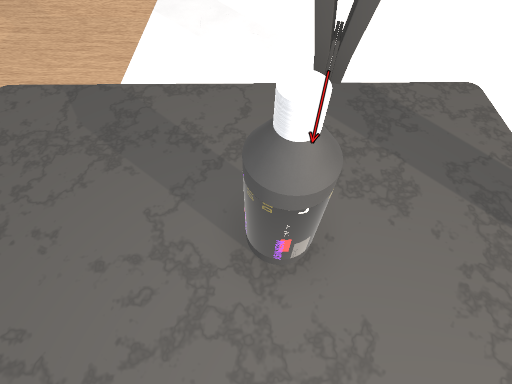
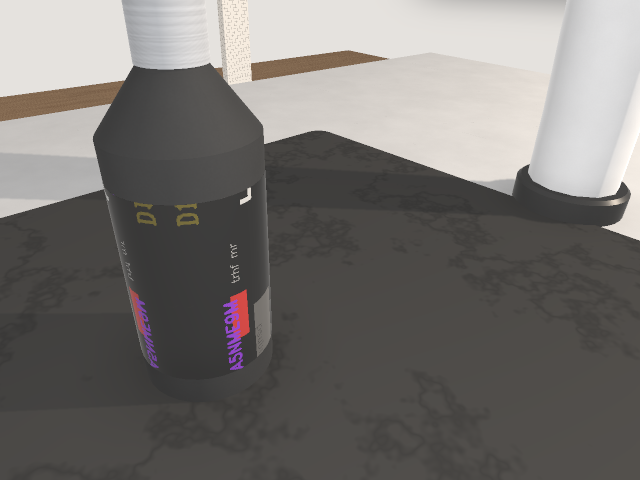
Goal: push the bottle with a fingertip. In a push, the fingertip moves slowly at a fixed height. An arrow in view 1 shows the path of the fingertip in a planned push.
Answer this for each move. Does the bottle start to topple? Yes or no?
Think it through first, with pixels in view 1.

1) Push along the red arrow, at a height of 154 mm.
Center of mass: (285, 195)
Path: (328, 71) to (312, 141)
The push is 154 mm up, and the edge of the base is 32 mm past the center of mass.
Tipping takes table friction over about 0.2, and most tables have more.
Answer: Yes
